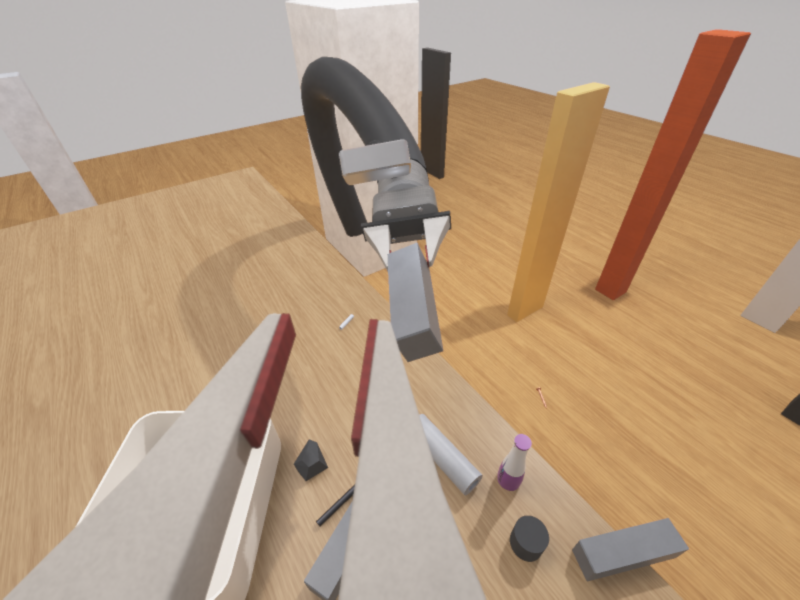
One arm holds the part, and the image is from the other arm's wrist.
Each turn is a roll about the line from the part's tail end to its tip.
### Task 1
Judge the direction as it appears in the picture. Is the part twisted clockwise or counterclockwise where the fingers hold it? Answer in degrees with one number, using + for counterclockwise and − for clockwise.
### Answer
15
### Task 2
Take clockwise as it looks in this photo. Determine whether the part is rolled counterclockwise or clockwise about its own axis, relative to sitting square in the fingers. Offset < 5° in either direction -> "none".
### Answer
counterclockwise
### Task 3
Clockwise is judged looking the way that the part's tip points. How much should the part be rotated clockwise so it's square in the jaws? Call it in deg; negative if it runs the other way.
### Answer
-15
